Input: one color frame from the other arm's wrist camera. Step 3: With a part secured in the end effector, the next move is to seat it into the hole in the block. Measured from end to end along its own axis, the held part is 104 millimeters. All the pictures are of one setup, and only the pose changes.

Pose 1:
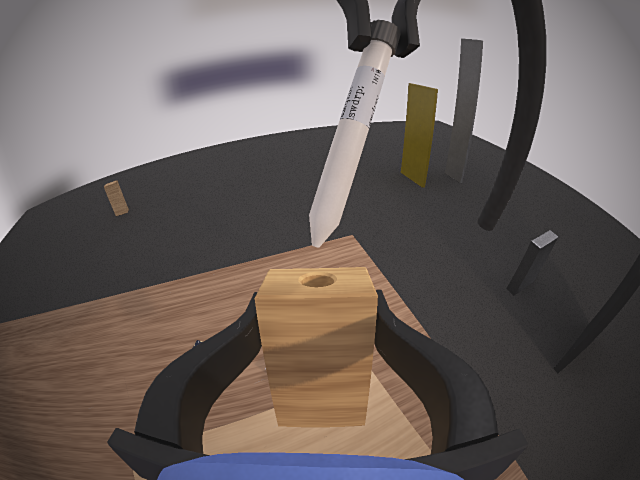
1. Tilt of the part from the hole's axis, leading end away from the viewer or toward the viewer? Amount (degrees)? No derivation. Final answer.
toward, 7°

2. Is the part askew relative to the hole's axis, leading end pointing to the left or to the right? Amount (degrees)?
left, 19°
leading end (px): (315, 246)
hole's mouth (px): (317, 279)

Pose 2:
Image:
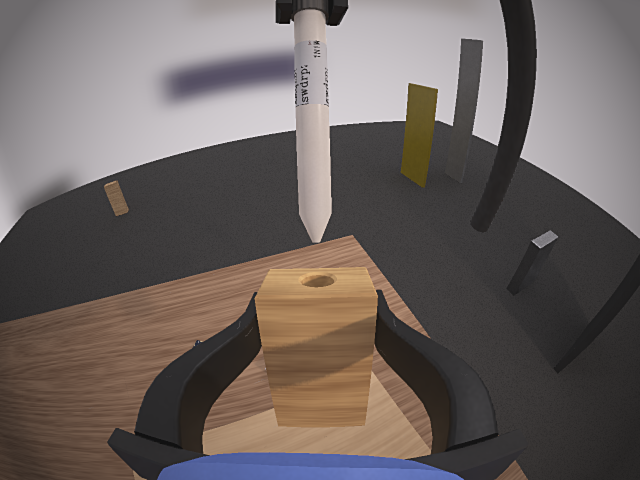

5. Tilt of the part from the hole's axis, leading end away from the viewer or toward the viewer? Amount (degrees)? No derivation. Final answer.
0°

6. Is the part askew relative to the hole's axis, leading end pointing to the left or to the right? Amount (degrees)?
0°
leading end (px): (316, 241)
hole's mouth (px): (317, 279)

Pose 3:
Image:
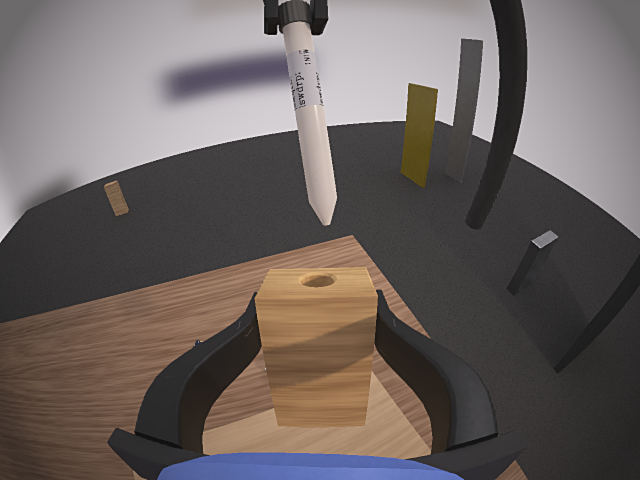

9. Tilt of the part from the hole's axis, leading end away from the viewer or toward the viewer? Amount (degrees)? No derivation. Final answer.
away, 1°

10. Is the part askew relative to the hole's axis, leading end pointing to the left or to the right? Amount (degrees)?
right, 7°
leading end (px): (326, 224)
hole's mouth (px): (317, 279)

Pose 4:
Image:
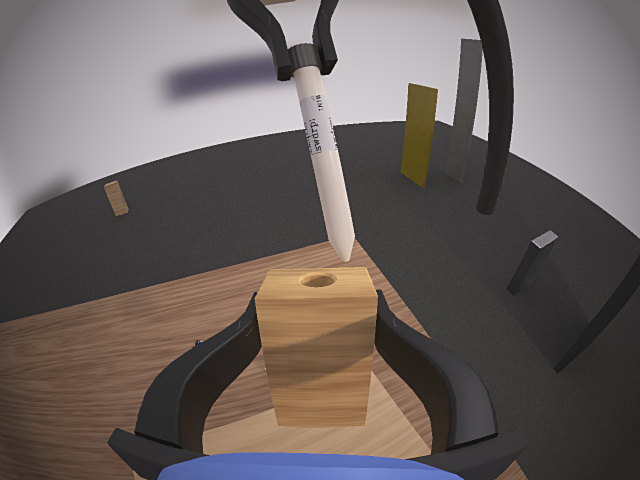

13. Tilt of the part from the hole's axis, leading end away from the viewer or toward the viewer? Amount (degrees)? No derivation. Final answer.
toward, 2°

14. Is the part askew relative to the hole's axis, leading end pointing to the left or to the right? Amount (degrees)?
right, 10°
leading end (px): (346, 260)
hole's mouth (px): (317, 279)

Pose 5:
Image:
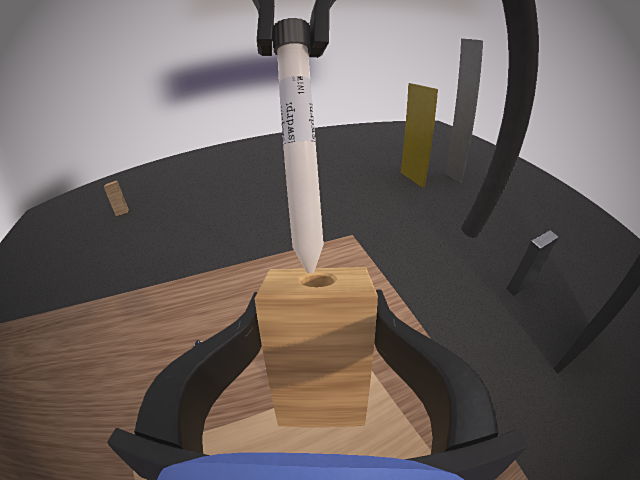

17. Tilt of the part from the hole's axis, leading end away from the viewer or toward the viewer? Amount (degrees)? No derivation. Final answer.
toward, 2°

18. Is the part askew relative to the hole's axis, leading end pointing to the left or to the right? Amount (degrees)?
right, 3°
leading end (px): (310, 272)
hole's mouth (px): (317, 279)

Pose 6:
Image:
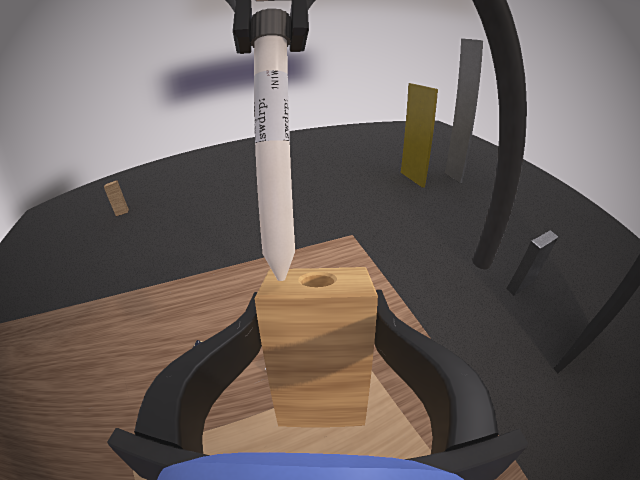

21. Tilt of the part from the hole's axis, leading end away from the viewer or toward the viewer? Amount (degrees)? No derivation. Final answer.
toward, 2°

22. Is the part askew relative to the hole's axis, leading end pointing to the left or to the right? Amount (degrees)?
0°
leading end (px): (281, 279)
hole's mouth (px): (317, 279)

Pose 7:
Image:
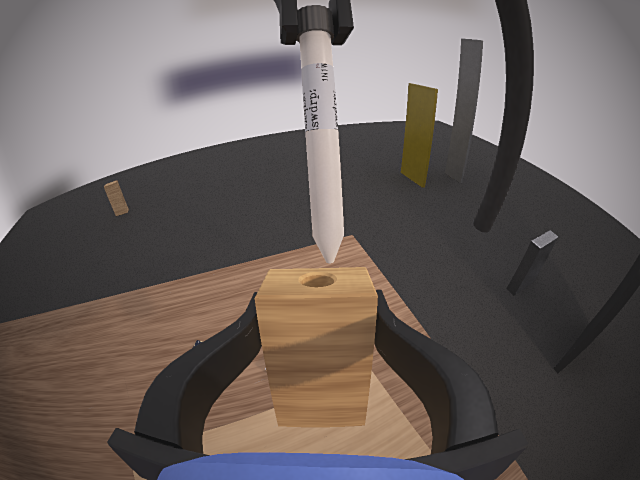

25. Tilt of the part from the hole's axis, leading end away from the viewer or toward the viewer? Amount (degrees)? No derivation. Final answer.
toward, 1°

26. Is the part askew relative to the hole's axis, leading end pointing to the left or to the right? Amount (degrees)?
right, 2°
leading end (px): (329, 262)
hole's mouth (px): (317, 279)

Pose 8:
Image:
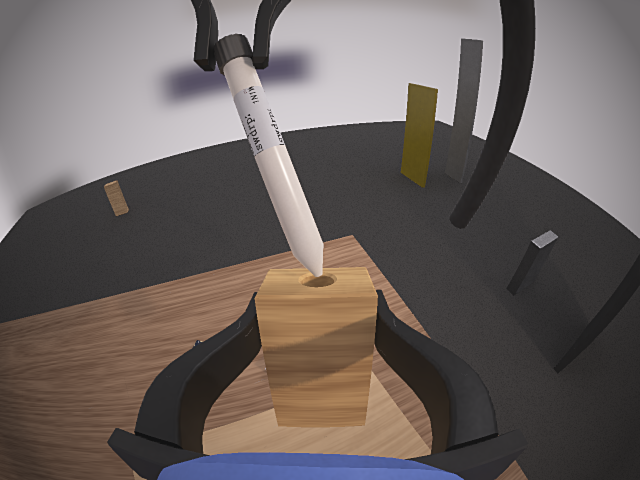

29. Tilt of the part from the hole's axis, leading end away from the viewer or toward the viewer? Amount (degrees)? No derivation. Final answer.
toward, 5°

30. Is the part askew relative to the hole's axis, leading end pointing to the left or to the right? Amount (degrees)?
right, 19°
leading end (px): (318, 275)
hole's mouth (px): (317, 279)
